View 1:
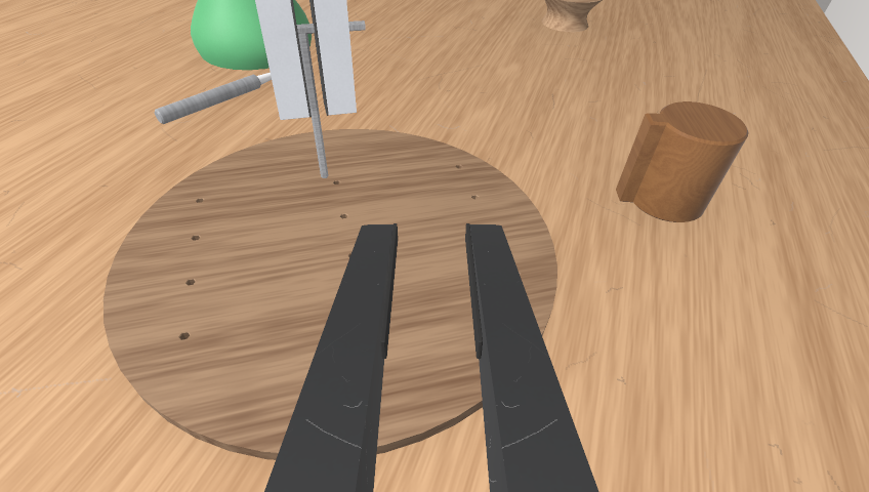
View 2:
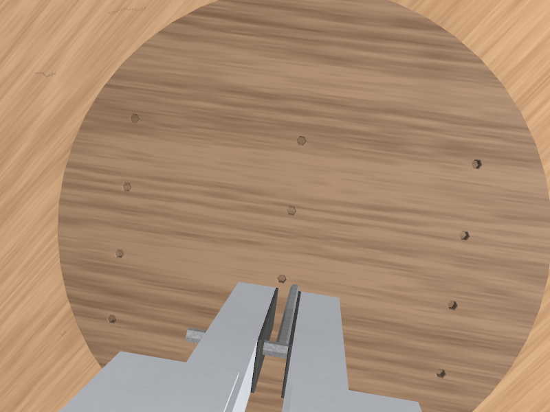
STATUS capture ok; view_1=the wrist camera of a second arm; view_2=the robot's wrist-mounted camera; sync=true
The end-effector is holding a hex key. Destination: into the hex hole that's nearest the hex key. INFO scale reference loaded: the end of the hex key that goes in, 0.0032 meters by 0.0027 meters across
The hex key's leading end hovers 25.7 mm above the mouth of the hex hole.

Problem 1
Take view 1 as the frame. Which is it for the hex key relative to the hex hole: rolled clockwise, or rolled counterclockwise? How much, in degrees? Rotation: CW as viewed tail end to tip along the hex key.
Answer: Unclear from this view: probably between 19 deg clockwise and 10 deg counterclockwise. A closer look or another angle would help.
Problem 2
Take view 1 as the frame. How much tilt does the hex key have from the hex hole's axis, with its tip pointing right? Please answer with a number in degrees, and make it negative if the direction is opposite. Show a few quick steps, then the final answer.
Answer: Tip at (324, 176)
50 mm back along its center line: (306, 59)
If it were straight, that would be at (306, 59)
The difference has a component of 0.0 px left
At about 2.93 px/mm, that's 0.0 / 2.93 = 0.0 mm
Its tail end leans asin(0.0 / 50) = 0° that way
Answer: 0
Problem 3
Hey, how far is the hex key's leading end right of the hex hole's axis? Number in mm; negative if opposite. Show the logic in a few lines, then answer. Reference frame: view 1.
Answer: Tip at (324, 176), hex hole at (344, 215)
Gap along the axis ≈ 25.7 mm
Pushed straight in, it lands at (331, 222)
Its miss has a component of 13.3 px left
Scale that way ≈ 2.18 px/mm
Offset = 13.3 / 2.18 = 6.1 mm
Answer: -6.1
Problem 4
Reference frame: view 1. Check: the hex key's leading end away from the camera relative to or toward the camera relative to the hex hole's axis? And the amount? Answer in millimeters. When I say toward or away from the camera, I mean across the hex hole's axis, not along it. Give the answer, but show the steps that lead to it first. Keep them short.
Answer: View 1: tip at (324, 176), hex hole at (344, 215)
View 2: tip at (295, 288), hex hole at (281, 279)
Let g be the gap along the axis, d the offset away from view 1's camera, and s the offset to the right in view 1
s ≈ -6.1 mm
In view 1 it looks 17.4 mm out along the axis: 0.76 g + 0.65 d + 0.01 s = 17.4
In view 2 it looks 1.3 mm out along the axis: 0.22 g + 0.96 d + 0.17 s = 1.3
Solving: g = 26.0 mm, d = -3.5 mm
Answer: 3.5 mm toward
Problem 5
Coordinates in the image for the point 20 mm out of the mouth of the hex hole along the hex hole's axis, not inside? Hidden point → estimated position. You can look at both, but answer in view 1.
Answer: (339, 181)
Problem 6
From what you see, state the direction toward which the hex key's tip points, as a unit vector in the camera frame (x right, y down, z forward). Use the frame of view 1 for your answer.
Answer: [-0.04, 0.71, 0.71]
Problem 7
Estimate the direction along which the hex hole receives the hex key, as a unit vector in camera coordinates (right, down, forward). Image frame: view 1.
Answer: [-0.04, 0.71, 0.71]
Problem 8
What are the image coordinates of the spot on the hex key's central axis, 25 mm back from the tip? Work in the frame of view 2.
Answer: (290, 307)
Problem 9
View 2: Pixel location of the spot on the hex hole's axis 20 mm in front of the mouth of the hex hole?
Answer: (276, 290)
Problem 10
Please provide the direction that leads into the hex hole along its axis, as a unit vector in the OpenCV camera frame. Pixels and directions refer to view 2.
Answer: [0.09, -0.07, 0.99]
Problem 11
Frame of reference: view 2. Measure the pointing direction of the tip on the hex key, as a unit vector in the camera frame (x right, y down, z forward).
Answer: [0.09, -0.07, 0.99]
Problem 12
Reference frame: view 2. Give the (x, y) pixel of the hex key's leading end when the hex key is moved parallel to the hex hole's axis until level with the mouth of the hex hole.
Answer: (298, 273)
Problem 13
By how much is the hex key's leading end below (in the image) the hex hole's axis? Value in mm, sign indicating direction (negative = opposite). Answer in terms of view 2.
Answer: -2.3
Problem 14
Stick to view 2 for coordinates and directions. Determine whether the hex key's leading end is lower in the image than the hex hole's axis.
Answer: No
